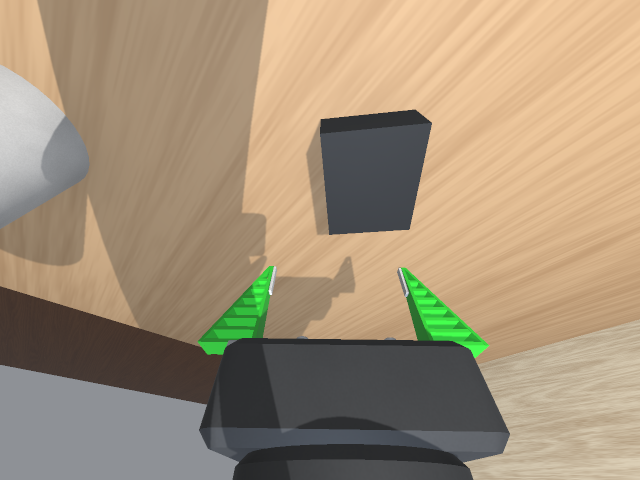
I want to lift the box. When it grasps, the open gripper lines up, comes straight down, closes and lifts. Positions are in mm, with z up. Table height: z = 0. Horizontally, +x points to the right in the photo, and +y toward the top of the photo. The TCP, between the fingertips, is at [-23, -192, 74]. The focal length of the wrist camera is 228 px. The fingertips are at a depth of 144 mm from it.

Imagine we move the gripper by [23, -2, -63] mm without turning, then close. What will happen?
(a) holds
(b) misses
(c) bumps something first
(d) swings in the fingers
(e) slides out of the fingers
a
